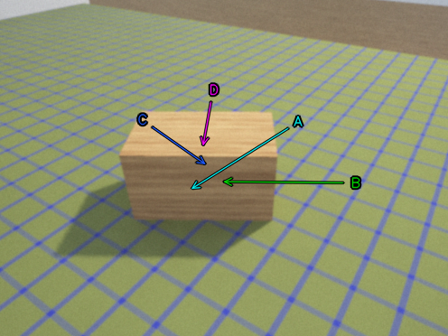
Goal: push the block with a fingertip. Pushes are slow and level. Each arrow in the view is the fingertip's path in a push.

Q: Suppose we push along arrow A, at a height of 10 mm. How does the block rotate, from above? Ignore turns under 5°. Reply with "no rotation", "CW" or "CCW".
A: CW
